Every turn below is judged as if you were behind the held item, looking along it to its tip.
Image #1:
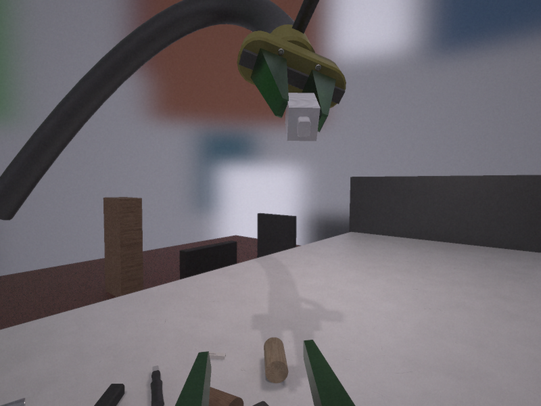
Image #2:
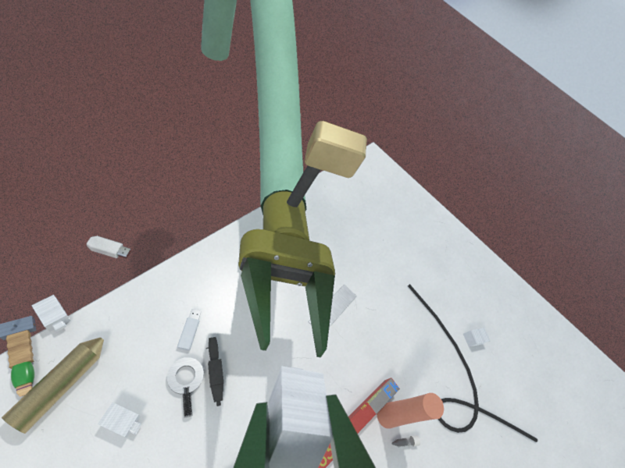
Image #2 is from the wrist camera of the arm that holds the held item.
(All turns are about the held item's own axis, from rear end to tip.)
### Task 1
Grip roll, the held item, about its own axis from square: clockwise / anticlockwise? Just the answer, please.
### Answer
Clockwise
